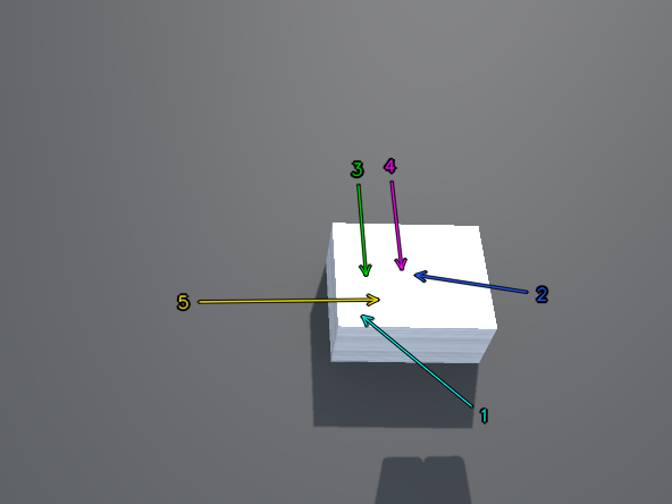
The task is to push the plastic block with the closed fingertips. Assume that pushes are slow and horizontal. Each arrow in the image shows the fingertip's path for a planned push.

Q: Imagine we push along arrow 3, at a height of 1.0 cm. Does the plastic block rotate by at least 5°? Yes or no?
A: Yes

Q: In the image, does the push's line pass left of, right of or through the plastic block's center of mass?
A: Left of it

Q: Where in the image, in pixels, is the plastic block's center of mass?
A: (405, 293)

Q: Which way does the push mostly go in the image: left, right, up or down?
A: down

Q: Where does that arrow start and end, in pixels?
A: From (358, 185) to (366, 275)
